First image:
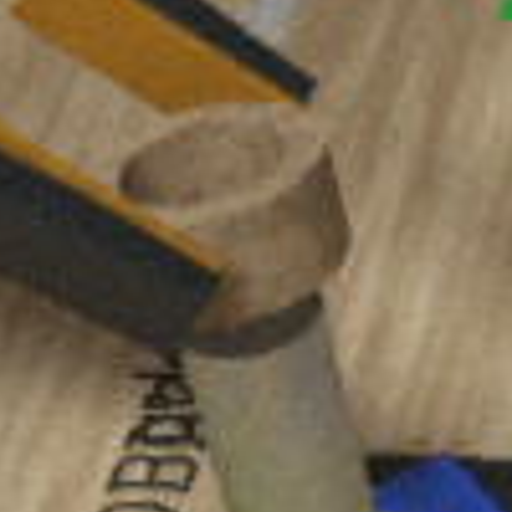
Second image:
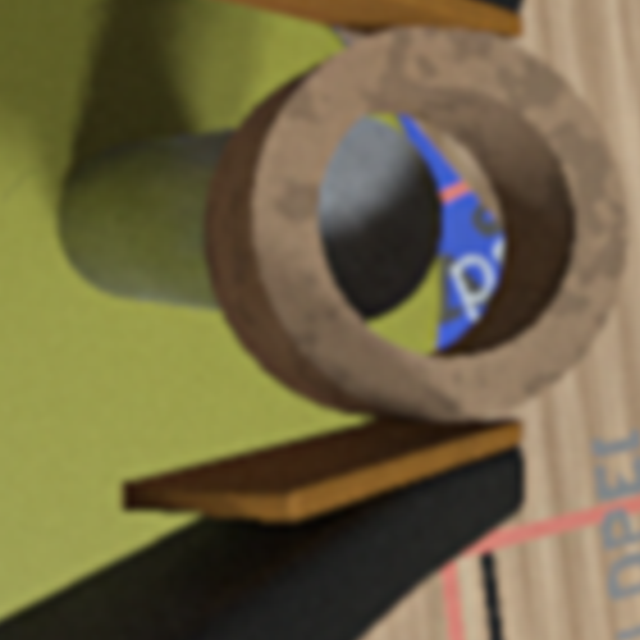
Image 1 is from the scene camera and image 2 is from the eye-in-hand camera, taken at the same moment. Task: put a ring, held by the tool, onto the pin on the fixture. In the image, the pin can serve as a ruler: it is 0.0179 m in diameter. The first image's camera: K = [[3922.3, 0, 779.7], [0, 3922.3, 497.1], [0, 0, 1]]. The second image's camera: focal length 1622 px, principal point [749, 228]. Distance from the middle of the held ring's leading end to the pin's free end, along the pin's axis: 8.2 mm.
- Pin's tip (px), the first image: [248, 312]

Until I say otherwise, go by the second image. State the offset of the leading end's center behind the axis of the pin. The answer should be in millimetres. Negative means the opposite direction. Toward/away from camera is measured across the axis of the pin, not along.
0.1

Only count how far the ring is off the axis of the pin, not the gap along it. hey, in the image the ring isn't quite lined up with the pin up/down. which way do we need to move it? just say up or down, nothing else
up

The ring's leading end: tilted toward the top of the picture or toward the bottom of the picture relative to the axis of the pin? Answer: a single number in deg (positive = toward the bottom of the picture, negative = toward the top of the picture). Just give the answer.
5.1

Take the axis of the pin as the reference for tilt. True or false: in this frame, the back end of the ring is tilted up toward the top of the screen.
True
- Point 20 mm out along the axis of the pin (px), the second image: [452, 218]
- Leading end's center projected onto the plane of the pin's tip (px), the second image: [347, 236]
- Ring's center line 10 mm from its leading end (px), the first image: [209, 190]

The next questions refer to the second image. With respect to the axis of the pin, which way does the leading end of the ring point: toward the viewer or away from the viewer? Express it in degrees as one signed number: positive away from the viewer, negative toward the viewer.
3.6
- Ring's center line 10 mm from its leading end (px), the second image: [434, 225]
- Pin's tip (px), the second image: [346, 219]
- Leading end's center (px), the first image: [231, 264]
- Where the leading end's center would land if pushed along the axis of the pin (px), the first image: [245, 320]
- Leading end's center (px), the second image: [387, 236]
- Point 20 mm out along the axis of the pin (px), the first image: [212, 174]
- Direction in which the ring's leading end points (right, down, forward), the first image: [0.17, 0.82, 0.55]
